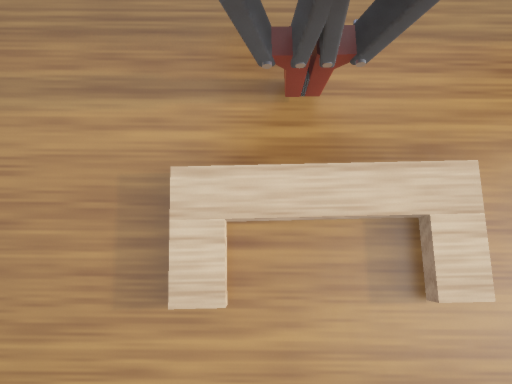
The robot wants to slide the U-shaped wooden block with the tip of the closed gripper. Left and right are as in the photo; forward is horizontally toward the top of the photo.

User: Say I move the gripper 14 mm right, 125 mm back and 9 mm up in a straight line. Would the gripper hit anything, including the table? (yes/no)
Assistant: yes
